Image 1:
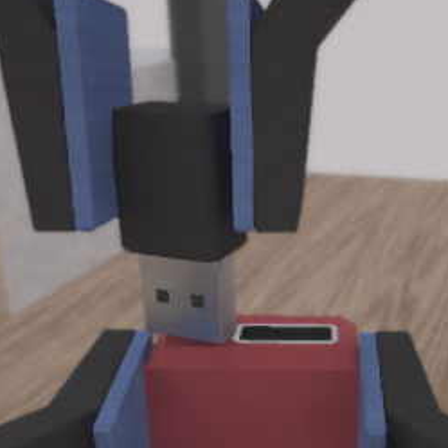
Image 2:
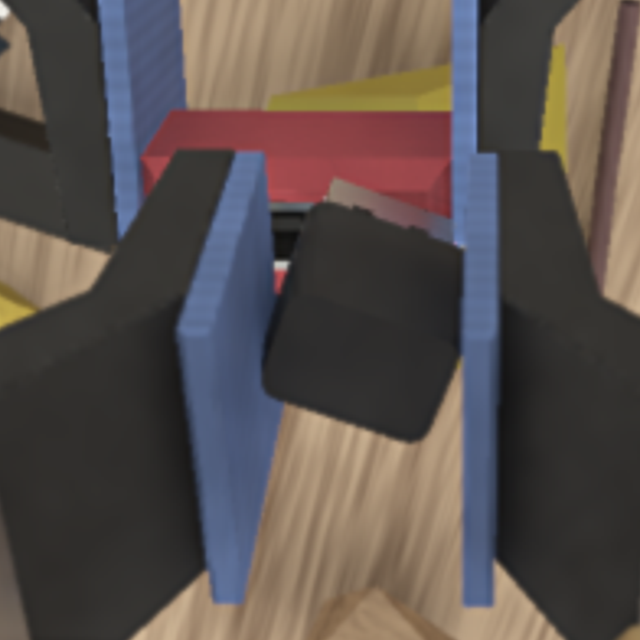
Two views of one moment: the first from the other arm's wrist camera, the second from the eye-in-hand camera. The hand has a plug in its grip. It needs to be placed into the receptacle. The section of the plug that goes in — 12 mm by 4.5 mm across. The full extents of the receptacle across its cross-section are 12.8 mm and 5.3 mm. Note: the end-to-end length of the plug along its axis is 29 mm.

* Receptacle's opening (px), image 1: [285, 333]
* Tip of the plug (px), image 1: [191, 332]
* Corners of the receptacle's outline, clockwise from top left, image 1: [242, 326], [331, 326], [331, 341], [238, 340]
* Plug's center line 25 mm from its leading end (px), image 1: [178, 144]
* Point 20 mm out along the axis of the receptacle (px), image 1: [284, 189]
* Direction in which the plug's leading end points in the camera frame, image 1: [0.00, 0.89, 0.45]
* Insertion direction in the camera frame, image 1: [0.00, 0.89, 0.45]
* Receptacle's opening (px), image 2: [250, 235]
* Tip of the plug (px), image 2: [386, 219]
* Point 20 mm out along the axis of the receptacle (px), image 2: [213, 332]
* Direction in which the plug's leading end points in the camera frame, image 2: [0.03, -0.42, 0.91]
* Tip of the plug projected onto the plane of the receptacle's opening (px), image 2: [387, 215]
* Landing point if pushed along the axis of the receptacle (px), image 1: [191, 338]
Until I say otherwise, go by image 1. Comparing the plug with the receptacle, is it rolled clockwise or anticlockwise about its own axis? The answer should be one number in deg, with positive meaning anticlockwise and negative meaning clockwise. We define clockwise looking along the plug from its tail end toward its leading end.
-21
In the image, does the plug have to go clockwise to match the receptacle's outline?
No.
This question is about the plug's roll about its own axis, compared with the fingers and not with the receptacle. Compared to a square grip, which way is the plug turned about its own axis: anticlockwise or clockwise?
Clockwise
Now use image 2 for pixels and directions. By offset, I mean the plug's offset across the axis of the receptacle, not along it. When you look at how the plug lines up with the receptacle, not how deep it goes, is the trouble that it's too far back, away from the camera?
No
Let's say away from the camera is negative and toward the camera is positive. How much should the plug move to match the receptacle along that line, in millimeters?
-5.8 mm
